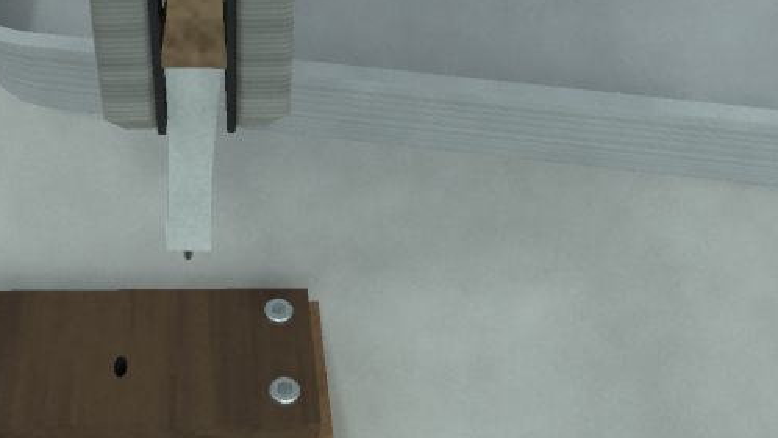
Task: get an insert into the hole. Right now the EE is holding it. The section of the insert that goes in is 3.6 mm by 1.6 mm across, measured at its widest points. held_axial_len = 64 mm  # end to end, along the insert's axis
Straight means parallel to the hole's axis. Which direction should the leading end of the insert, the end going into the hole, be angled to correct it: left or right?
right

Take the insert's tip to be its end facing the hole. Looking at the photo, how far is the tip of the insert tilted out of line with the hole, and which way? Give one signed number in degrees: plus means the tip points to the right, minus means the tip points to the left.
-2°

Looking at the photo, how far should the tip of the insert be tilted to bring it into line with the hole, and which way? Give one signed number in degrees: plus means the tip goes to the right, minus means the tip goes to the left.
2°

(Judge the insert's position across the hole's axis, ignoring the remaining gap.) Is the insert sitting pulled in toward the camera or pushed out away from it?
Pushed out away from the camera, 4.2 mm.

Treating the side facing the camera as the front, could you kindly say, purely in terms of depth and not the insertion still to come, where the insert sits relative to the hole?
Behind it

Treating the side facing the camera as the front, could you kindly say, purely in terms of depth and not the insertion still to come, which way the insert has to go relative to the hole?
Toward the front

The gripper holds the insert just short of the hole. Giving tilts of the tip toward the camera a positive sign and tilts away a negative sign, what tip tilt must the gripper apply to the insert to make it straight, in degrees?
+2°

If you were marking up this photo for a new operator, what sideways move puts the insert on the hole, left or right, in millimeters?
Left, 12.2 mm

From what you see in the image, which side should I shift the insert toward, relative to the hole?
The left
